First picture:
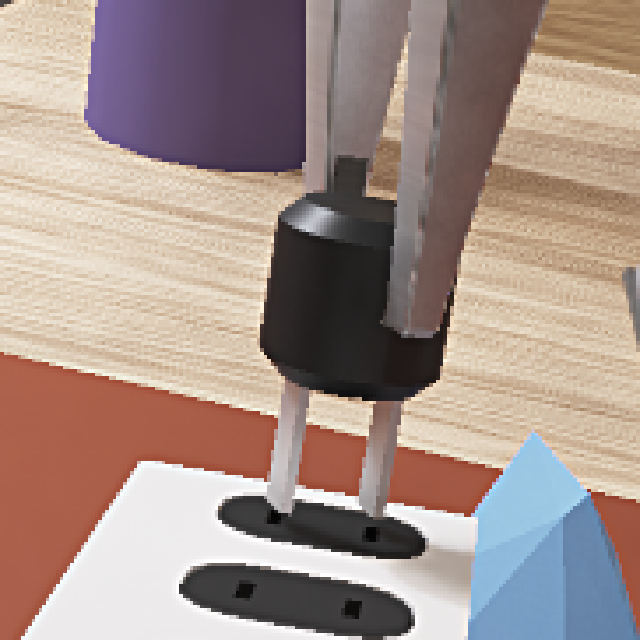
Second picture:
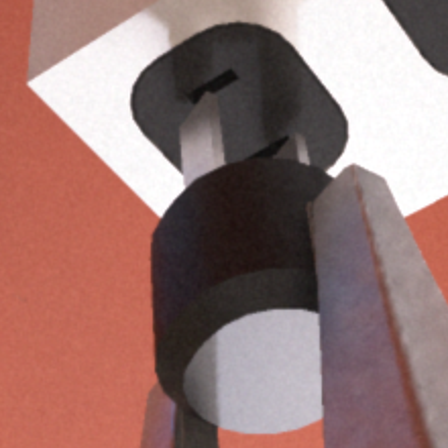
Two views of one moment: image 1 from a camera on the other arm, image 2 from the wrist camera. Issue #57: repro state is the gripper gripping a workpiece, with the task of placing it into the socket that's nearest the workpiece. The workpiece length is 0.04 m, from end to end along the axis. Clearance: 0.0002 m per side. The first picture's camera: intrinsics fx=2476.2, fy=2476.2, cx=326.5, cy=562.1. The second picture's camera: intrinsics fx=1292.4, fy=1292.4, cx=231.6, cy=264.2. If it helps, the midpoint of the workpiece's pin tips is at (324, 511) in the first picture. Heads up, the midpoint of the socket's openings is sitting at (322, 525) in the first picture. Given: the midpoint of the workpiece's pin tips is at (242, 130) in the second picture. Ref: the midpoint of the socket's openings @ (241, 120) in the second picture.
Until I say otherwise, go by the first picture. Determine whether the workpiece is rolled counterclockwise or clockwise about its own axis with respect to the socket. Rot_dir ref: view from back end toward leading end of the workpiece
Counterclockwise
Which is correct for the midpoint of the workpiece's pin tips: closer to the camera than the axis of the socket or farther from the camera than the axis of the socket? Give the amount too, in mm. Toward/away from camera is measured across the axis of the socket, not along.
Farther, 0.1 mm
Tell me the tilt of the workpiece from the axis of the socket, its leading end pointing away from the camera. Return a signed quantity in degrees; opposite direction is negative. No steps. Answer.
0.7
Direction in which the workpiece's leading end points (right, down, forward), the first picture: [-0.16, 0.94, 0.29]
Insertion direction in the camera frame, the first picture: [-0.16, 0.95, 0.28]
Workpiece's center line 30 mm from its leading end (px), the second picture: (264, 304)
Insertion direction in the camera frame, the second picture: [-0.06, -0.70, 0.72]
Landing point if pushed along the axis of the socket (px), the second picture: (241, 121)
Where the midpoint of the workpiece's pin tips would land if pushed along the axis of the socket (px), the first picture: (322, 525)
